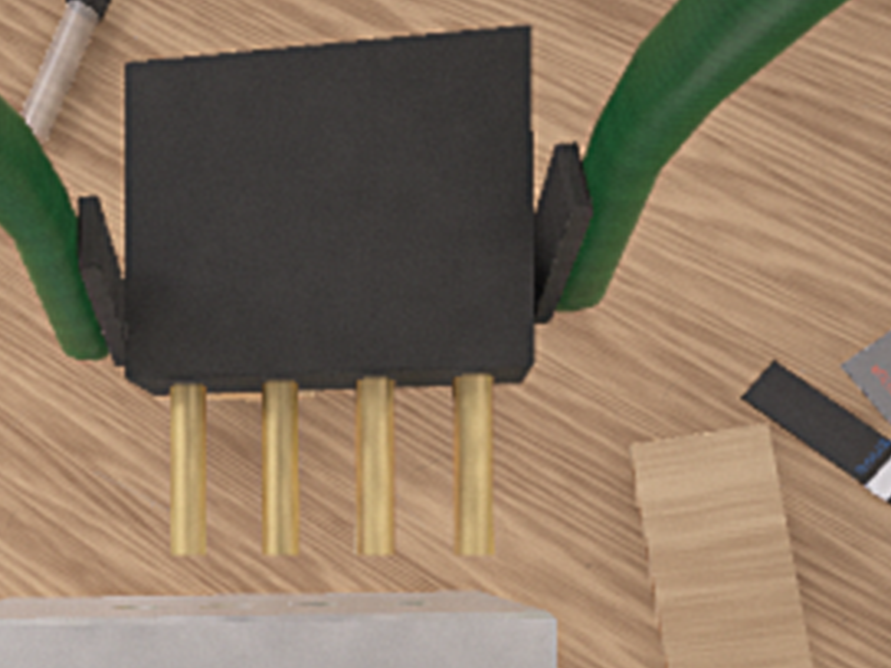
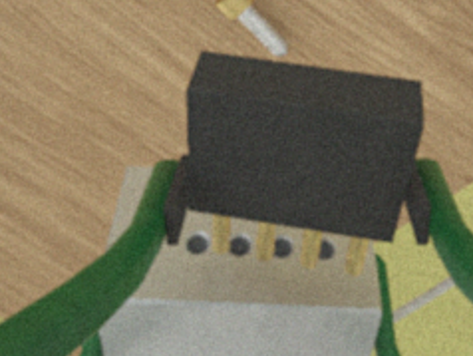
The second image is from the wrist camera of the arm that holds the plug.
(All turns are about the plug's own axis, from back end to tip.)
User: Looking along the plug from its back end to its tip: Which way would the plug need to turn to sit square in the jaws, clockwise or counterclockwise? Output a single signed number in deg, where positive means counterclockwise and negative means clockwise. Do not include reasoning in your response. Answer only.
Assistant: 7
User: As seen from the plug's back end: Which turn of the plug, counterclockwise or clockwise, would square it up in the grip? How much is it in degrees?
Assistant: Counterclockwise, 7°
